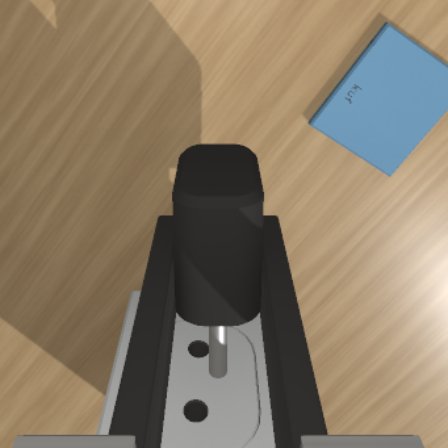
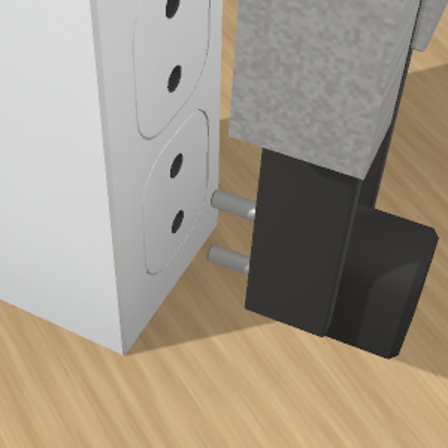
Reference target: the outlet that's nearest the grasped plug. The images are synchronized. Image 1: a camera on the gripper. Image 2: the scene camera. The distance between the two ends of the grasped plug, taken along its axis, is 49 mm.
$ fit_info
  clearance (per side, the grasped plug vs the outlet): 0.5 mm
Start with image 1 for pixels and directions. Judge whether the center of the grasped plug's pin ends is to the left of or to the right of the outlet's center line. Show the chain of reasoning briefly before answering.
Tip at (218, 342), outlet at (197, 377)
Gap along the axis ≈ 11.6 mm
Pushed straight in, it lands at (214, 377)
Its miss has a component of 17.4 px to the right
Scale that way ≈ 3.8 px/mm
Offset = 17.4 / 3.8 = 4.6 mm
=> right
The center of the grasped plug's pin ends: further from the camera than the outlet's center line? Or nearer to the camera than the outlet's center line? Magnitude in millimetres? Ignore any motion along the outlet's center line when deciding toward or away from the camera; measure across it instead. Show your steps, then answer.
Image 1: tip at (218, 342), outlet at (197, 377)
Image 2: tip at (211, 225), outlet at (177, 194)
Let g be the gap along the axis, d the offset away from image 1's camera, and s the offset to the right in image 1
s ≈ 4.6 mm
In image 1 it looks 8.2 mm out along the axis: 0.67 g + 0.74 d - 0.02 s = 8.2
In image 2 it looks 9.9 mm out along the axis: 0.94 g + 0.25 d - 0.23 s = 9.9
Solving: g = 11.4 mm, d = 0.9 mm
=> 0.9 mm further
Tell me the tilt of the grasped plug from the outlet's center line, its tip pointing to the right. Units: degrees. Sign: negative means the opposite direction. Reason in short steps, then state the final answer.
Tip at (218, 342)
30 mm back along its center line: (218, 239)
If it were straight, that would be at (227, 242)
The difference has a component of 9.2 px to the left
At about 4.18 px/mm, that's 9.2 / 4.18 = 2.2 mm
Its back end leans asin(2.2 / 30) = 4° that way, so its tip points to the right
=> 4
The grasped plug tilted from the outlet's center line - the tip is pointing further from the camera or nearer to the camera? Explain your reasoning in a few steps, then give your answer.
If it were straight, the grasped plug would be seen about 46° from end-on
It's seen about 48° from end-on
Its back end leans 48 - 46 = 2° further from the camera, so its tip points nearer to the camera
=> nearer
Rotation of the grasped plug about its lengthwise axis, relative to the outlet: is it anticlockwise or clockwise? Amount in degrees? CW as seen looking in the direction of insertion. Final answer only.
0°
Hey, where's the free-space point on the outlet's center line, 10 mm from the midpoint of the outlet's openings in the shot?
(199, 347)
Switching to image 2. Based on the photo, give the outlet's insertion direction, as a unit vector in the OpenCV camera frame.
[-0.87, -0.35, 0.35]
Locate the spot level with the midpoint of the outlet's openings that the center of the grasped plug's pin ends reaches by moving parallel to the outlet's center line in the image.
(167, 208)
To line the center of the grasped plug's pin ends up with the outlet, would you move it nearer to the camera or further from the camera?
further
